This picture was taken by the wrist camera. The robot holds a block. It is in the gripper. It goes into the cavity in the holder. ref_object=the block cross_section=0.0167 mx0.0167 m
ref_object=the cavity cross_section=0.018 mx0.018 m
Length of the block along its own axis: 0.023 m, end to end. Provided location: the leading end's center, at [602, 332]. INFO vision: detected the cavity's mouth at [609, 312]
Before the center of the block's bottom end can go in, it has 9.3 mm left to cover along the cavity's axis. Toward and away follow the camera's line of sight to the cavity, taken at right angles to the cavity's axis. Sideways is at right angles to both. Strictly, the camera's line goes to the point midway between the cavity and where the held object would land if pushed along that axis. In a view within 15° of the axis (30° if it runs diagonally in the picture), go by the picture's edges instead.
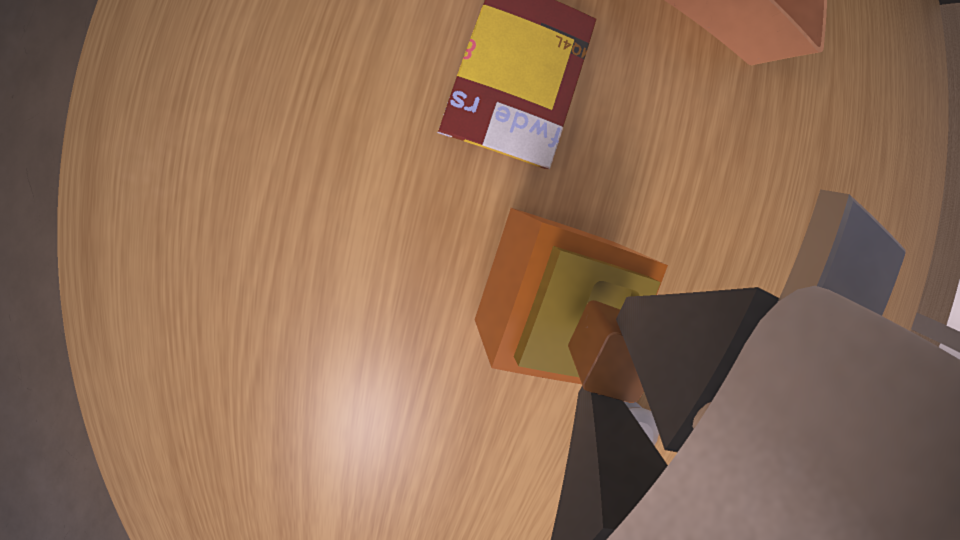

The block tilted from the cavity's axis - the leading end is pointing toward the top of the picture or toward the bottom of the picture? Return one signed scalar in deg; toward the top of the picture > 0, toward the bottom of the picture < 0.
7
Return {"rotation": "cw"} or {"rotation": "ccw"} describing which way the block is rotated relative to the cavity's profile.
{"rotation": "cw"}
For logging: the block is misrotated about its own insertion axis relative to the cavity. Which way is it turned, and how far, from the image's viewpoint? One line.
clockwise 2 degrees
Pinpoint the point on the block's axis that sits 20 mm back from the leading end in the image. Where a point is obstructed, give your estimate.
[621, 365]
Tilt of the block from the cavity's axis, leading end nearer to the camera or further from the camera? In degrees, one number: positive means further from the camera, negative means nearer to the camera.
8
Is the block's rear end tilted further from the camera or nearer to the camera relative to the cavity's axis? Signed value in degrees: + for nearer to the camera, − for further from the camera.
8
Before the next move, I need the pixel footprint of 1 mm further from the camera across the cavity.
2.6
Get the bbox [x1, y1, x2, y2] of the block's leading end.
[565, 297, 638, 363]
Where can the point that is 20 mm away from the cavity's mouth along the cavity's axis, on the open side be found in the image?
[641, 337]
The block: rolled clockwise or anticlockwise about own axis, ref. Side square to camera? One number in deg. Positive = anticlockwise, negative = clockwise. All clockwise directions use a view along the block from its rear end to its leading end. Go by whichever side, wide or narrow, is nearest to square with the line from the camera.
36
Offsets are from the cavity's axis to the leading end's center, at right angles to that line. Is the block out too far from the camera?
No
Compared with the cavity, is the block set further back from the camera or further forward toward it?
Further forward
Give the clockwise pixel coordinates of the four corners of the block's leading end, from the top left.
[589, 297], [638, 315], [614, 363], [565, 348]
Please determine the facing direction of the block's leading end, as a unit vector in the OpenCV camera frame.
[0.04, -0.25, 0.97]
